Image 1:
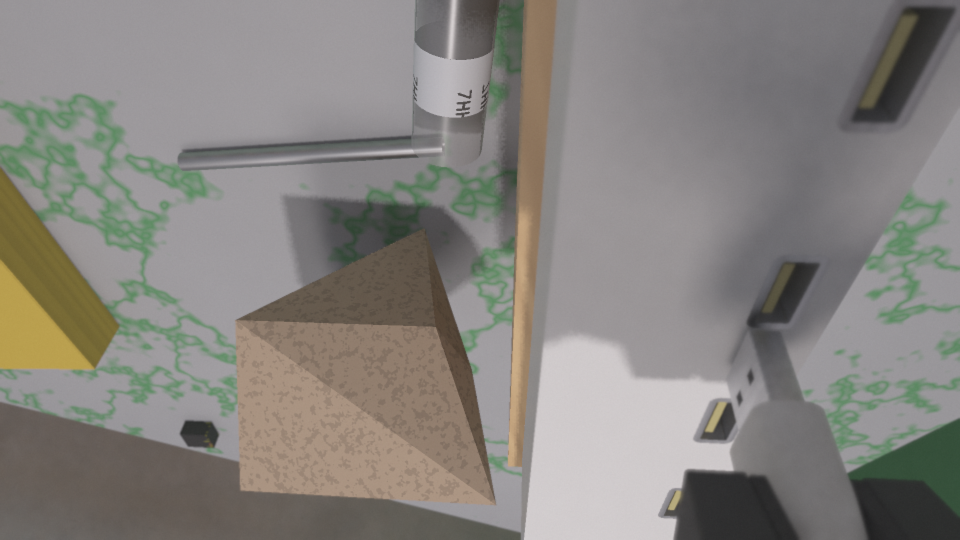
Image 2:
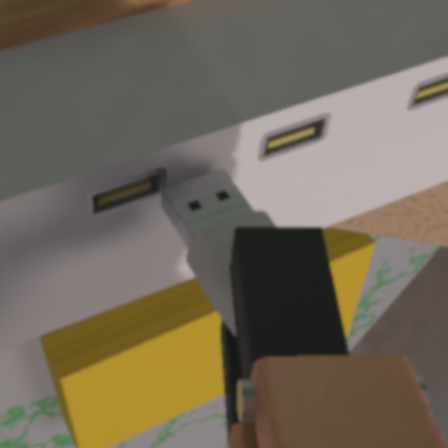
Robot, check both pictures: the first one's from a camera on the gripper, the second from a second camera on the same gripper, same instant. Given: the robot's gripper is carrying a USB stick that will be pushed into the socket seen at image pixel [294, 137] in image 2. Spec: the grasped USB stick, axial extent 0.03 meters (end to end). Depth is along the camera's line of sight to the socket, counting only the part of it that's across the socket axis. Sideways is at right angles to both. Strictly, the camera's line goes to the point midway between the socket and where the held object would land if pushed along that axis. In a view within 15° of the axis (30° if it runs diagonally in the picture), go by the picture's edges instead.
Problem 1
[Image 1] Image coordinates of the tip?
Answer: [751, 355]
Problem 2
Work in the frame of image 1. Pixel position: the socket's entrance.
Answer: [721, 421]
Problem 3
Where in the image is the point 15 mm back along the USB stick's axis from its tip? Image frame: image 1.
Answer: [779, 450]
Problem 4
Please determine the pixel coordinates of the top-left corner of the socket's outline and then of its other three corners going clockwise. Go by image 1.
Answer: [717, 401], [746, 402], [726, 440], [699, 439]
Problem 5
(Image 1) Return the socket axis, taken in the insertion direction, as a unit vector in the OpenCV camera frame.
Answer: [0.06, -0.72, 0.69]
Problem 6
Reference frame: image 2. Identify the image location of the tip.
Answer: [192, 186]
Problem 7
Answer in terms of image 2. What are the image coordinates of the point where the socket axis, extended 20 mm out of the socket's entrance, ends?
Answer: [356, 214]
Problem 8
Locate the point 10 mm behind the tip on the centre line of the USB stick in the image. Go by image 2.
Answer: [219, 227]
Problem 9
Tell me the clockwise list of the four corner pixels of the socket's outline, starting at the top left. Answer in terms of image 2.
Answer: [266, 137], [325, 117], [321, 136], [263, 156]
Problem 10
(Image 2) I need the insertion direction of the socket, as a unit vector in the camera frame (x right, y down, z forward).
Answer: [-0.46, -0.73, 0.50]
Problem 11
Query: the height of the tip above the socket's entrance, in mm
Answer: 1.8
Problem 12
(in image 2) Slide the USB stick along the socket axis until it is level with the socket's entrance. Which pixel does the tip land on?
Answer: [187, 179]
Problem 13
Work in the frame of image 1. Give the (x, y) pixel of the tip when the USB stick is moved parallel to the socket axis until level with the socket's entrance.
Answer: [748, 345]
